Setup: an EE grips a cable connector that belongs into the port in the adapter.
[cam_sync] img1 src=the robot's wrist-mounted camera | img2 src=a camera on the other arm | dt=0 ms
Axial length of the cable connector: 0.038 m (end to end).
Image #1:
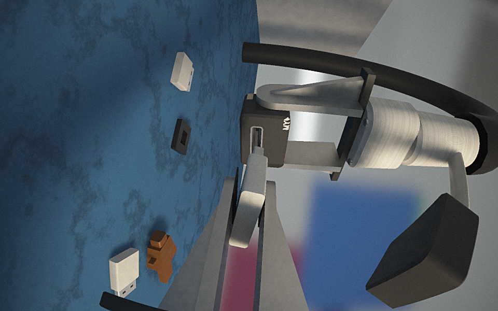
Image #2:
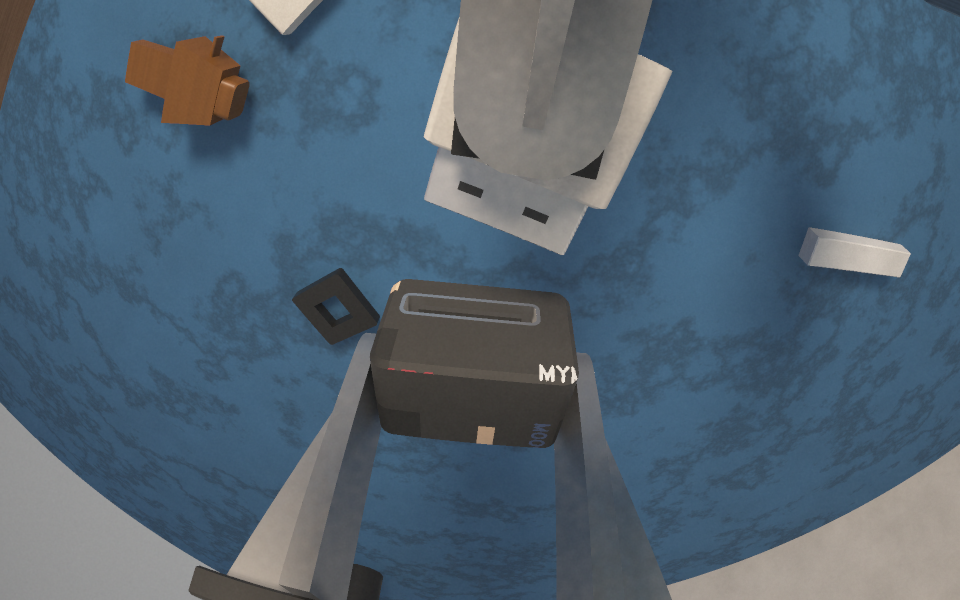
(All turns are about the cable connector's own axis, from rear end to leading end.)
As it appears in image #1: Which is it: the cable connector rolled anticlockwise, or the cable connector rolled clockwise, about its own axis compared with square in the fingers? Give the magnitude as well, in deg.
7° clockwise
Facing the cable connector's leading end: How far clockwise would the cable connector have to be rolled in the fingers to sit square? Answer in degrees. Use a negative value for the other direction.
7
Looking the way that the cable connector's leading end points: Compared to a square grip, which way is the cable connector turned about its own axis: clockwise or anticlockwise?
clockwise
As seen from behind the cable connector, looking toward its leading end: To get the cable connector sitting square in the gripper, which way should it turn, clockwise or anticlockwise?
anticlockwise
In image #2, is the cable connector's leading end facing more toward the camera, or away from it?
away
